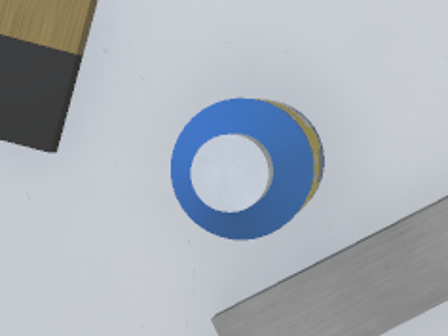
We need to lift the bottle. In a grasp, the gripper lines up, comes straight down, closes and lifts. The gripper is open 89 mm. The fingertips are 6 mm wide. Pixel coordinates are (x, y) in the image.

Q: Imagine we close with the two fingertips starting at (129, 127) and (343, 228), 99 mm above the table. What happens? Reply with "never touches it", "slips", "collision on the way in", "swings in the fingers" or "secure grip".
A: secure grip
